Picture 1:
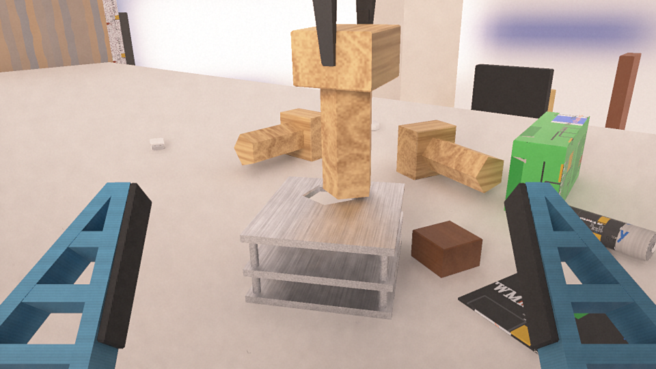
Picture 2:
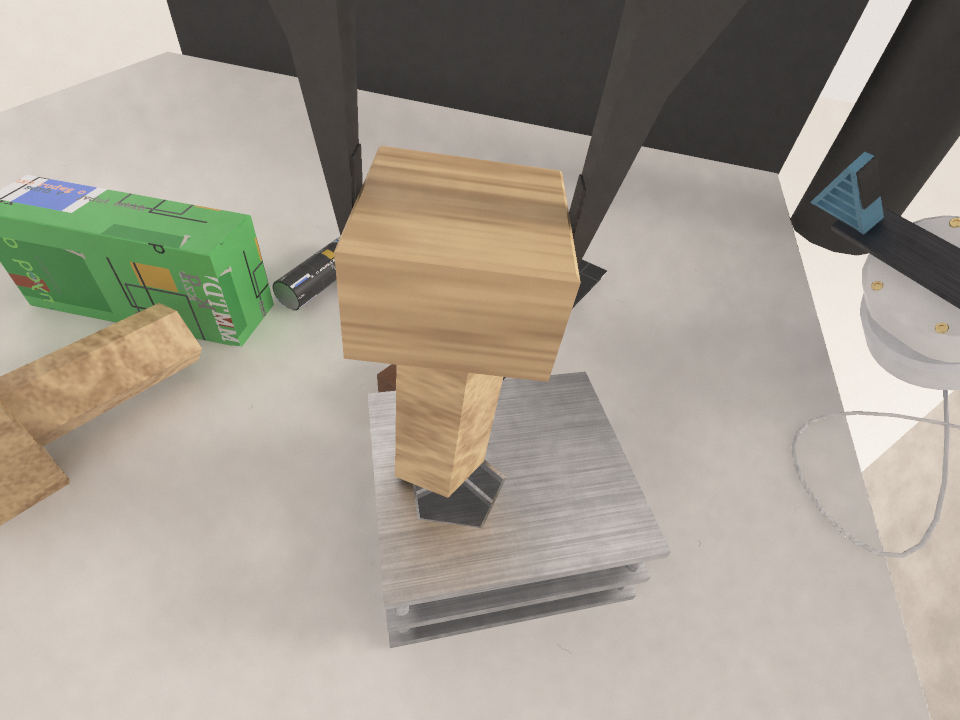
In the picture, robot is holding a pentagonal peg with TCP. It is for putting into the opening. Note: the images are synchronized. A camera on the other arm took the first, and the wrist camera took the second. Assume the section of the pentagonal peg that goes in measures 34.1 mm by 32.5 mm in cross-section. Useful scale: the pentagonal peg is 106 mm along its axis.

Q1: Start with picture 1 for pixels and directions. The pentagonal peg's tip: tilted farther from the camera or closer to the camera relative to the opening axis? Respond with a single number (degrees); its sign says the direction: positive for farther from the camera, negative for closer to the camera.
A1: 2
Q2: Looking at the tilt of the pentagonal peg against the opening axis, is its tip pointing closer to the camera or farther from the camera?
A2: farther
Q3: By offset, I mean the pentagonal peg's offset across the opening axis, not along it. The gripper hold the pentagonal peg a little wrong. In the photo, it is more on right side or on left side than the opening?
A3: Right side
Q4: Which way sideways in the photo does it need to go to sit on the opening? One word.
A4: left
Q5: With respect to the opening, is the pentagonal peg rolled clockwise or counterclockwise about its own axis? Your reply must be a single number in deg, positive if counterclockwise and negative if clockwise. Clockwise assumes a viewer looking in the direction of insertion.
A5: -14
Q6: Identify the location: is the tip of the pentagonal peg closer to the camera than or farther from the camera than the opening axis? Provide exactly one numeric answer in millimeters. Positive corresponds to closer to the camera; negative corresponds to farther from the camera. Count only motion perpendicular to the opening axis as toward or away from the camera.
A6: -3.0
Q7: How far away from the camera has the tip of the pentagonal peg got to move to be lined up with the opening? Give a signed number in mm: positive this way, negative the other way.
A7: -3.0
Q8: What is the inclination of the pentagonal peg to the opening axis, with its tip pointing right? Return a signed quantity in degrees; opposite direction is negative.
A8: 1
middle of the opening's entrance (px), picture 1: (330,194)
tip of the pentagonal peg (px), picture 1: (348,189)
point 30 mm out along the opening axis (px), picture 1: (330,151)
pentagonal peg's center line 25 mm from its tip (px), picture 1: (348,155)
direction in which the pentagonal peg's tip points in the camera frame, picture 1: [0.02, 0.92, 0.39]
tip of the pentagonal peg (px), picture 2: (437,456)
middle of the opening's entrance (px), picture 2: (456,484)
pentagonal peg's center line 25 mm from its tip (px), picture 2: (442,415)
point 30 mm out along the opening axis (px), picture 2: (460,436)
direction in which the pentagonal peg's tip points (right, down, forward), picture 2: [-0.12, 0.70, 0.71]
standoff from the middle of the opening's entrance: 2.1 mm
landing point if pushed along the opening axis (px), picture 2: (437,459)
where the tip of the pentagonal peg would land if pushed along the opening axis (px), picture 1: (348,192)
